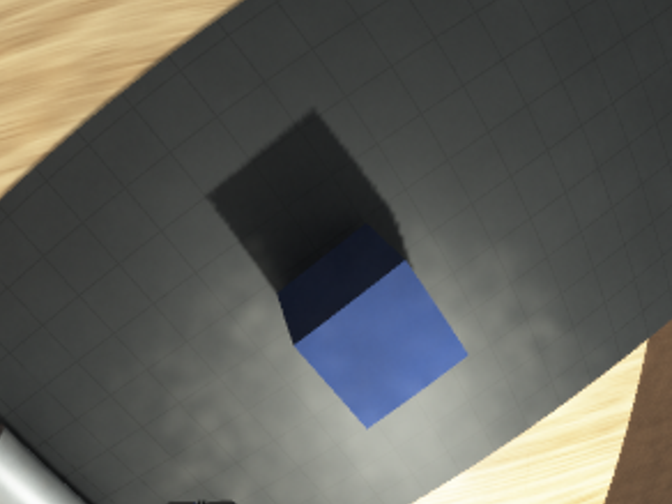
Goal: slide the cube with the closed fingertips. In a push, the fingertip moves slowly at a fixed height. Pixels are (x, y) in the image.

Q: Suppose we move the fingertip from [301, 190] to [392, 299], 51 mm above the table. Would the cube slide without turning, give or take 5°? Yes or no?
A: No
